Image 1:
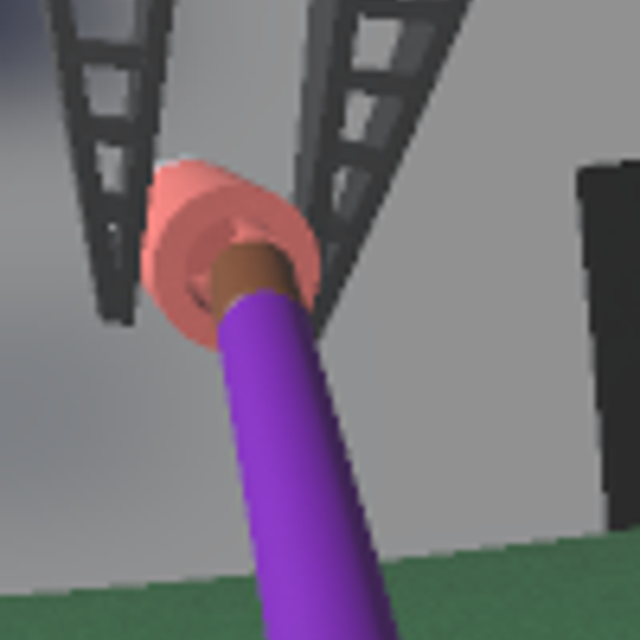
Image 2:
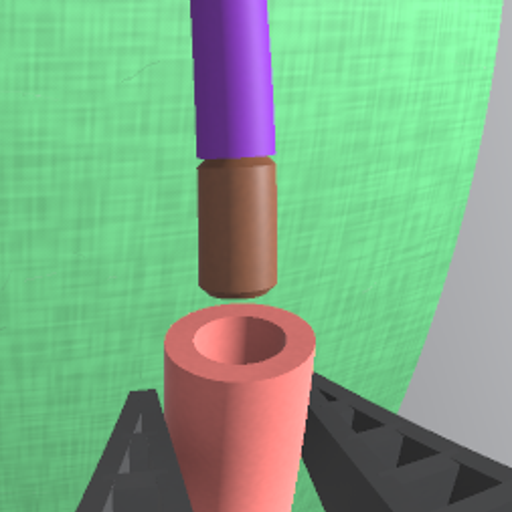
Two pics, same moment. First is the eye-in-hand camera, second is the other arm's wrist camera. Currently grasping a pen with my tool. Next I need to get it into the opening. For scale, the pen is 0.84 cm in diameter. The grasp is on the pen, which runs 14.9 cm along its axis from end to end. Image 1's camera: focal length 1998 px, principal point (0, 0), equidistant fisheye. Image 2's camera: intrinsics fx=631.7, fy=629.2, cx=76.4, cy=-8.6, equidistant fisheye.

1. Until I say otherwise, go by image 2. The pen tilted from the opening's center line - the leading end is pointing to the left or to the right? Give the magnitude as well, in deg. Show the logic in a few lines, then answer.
Leading end at (237, 292)
30 mm back along its center line: (229, 16)
If it were straight, that would be at (237, 11)
The difference has a component of 8.7 px to the left
At about 9.66 px/mm, that's 8.7 / 9.66 = 0.9 mm
Its tail end leans asin(0.9 / 30) = 2° that way, so its leading end points to the right
Answer: 2° right
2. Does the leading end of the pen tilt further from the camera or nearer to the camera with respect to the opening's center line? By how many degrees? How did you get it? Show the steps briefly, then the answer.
If it were straight, the pen would be seen about 61° from end-on
It's seen about 76° from end-on
Its tail end leans 76 - 61 = 15° further from the camera, so its leading end points nearer to the camera
Answer: 15° nearer
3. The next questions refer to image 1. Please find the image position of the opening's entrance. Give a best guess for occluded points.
(236, 269)
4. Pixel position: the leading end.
(251, 276)
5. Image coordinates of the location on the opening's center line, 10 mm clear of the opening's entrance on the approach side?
(251, 281)
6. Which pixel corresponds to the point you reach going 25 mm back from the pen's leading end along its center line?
(275, 381)
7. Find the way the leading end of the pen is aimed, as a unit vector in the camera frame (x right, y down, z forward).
[0.04, -0.22, 0.97]
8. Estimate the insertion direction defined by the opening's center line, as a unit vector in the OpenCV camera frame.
[-0.03, 0.01, 1.00]
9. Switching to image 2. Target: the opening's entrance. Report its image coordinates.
(240, 339)
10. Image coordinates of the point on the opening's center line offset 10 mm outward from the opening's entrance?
(243, 260)
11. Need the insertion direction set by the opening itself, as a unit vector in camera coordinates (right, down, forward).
[0.05, 1.00, 0.01]
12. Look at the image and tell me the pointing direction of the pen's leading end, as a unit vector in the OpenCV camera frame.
[0.02, 0.97, -0.23]
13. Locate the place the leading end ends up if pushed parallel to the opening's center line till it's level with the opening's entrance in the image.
(235, 340)
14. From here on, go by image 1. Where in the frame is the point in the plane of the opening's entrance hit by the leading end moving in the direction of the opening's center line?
(241, 269)
